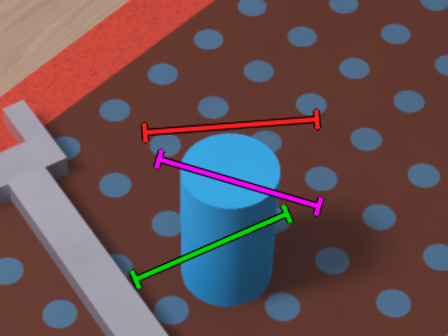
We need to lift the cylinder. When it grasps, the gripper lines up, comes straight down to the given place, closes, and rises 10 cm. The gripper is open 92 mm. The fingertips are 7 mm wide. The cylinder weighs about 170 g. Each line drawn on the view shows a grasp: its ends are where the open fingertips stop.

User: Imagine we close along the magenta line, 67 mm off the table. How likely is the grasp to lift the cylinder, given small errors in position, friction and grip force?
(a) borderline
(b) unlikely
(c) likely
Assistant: c
